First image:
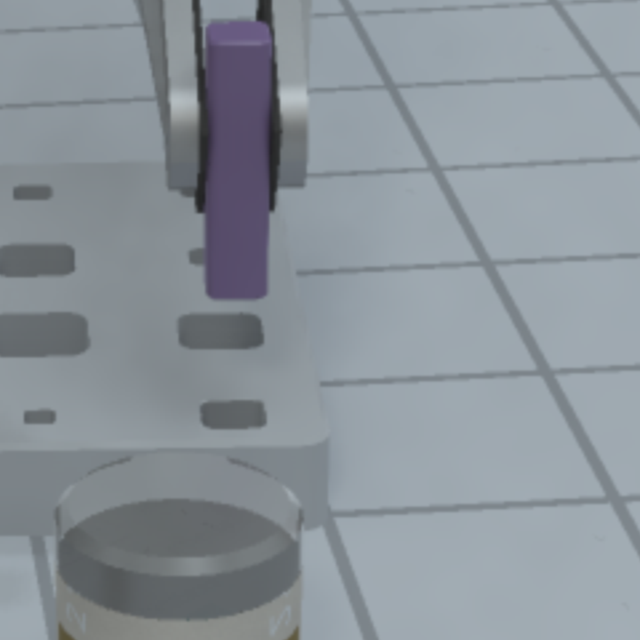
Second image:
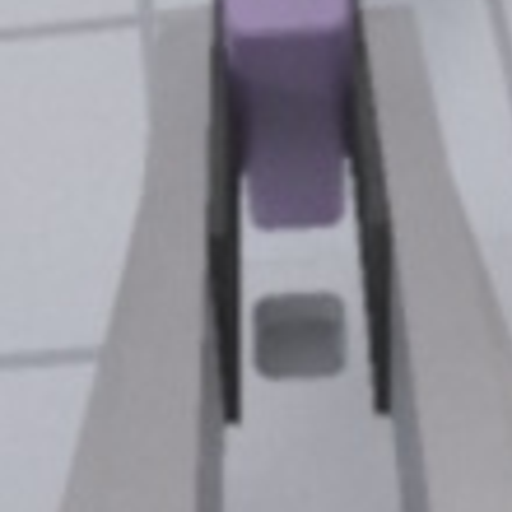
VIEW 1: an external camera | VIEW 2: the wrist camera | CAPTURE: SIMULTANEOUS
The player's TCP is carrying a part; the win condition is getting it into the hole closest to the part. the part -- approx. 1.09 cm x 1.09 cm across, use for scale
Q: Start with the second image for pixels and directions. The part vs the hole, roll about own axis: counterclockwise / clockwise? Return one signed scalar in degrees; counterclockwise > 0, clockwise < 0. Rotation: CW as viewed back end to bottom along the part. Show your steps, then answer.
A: Across its bottom, its midline runs from [251, 190] to [339, 184]
Matched to the hole, that would run from [251, 190] to [339, 184]
So it's rolled about 0°
So: 0

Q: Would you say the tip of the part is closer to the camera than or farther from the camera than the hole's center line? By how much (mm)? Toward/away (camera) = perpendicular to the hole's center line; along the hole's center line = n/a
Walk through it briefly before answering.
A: The second image: bottom at [295, 187], hole at [299, 335]
The first image: bottom at [235, 288], hole at [233, 413]
Let g be the gap along the axis, d the offset away from the second image's camera, and s the offset to the right in the second image
s ≈ 0.5 mm
In the second image it looks 17.0 mm out along the axis: 0.28 g + 0.96 d = 17.0
In the first image it looks 22.3 mm out along the axis: 0.89 g - 0.45 d - 0.04 s = 22.3
Solving: g = 29.7 mm, d = 9.1 mm
So: 9.1 mm farther

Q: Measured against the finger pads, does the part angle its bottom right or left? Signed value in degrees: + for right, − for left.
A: 0

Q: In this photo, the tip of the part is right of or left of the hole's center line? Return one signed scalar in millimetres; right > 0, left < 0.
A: 0.5

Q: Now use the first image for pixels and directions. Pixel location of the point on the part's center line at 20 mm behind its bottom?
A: [236, 184]

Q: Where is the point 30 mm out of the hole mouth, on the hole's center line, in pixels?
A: [234, 265]

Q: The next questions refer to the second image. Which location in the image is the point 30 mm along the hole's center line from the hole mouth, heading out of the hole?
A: [295, 260]

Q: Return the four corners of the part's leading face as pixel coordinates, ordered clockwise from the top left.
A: [250, 150], [336, 145], [342, 224], [253, 229]

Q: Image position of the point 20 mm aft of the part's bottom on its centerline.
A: [292, 114]

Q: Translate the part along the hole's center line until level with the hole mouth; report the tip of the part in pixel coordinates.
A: [300, 270]

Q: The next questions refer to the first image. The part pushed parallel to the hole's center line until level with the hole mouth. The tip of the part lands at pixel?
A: [233, 436]
